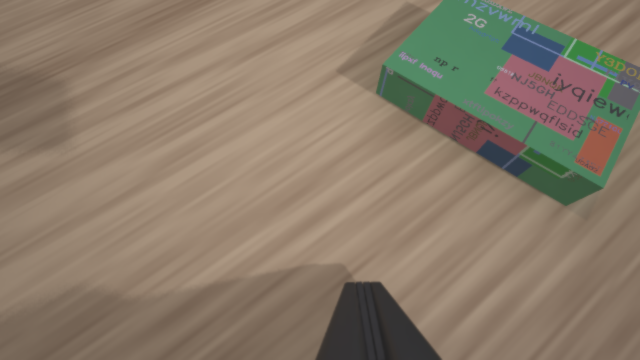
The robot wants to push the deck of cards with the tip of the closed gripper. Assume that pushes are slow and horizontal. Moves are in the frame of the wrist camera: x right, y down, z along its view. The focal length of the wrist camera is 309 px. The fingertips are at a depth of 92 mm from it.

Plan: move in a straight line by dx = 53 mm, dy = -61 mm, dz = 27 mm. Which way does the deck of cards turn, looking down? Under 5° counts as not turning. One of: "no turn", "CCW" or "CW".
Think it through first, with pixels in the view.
The push goes from (362, 287) to (489, 105).
In the view, it goes mostly up.
The center of mass is at (505, 84).
The push's line passes through the center of mass.
Pushing up, through the center of mass, slides it with almost no turn.
Answer: no turn
